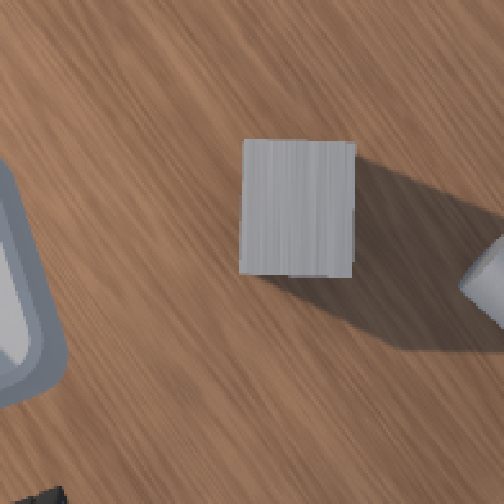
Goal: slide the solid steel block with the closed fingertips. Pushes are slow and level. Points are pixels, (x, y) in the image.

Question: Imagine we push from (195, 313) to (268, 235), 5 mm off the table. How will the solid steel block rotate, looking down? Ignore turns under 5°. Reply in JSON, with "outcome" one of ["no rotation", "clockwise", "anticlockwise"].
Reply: {"outcome": "no rotation"}
